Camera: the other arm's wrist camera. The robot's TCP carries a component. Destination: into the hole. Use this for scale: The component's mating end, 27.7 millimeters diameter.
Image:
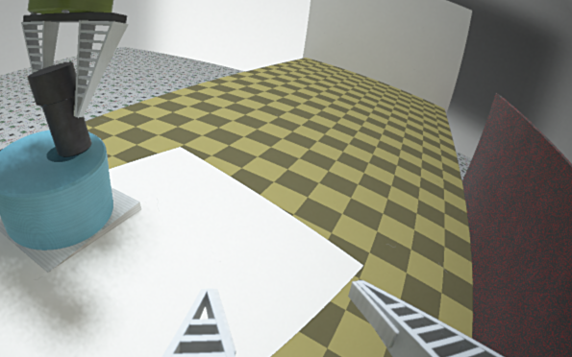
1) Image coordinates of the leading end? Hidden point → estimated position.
(75, 150)
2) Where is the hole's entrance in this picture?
(64, 152)
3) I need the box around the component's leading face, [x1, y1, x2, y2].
[60, 143, 90, 157]
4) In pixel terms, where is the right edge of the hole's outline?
(81, 148)
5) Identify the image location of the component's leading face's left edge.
(60, 154)
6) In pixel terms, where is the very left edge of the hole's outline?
(46, 156)
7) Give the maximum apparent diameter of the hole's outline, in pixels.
36 px
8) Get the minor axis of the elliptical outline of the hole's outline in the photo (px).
17 px
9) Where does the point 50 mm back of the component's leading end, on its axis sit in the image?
(56, 89)
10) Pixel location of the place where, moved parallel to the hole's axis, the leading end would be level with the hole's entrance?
(76, 154)
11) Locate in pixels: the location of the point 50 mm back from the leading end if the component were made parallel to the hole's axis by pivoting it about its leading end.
(64, 90)
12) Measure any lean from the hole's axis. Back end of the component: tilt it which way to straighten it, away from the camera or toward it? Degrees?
Toward the camera, 8°
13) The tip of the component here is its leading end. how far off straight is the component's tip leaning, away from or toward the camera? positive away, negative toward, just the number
-8°
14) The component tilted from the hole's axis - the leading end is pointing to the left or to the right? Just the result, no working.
Right
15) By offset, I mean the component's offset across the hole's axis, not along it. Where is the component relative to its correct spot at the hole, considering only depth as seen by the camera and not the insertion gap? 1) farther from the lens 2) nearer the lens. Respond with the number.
2
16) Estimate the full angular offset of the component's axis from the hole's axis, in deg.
11 degrees
